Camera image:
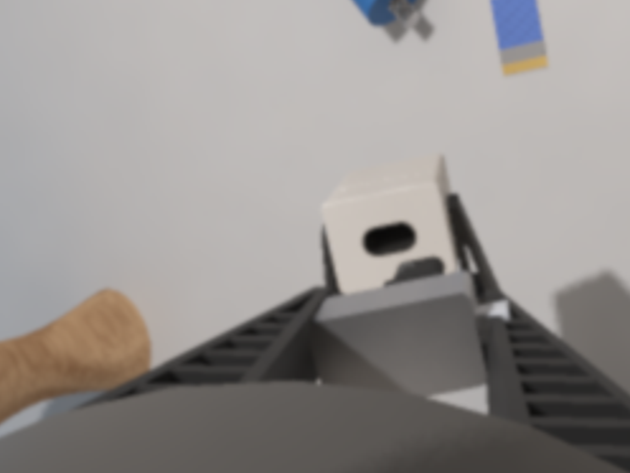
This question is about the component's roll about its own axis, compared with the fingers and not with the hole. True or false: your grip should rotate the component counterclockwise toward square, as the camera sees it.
False

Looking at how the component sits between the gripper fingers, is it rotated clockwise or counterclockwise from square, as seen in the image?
Counterclockwise

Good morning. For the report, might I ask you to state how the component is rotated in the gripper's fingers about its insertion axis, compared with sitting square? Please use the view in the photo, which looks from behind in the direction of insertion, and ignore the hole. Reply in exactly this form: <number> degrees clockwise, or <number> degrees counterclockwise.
13.8 degrees counterclockwise

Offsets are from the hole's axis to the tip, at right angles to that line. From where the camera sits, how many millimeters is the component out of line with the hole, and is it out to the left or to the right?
7.4 mm, to the right

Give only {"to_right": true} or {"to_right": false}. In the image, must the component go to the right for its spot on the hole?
{"to_right": false}

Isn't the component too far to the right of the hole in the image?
Yes

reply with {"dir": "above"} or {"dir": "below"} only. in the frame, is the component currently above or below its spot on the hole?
{"dir": "below"}

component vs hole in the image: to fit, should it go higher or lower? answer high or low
high

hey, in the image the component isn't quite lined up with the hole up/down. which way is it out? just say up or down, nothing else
down
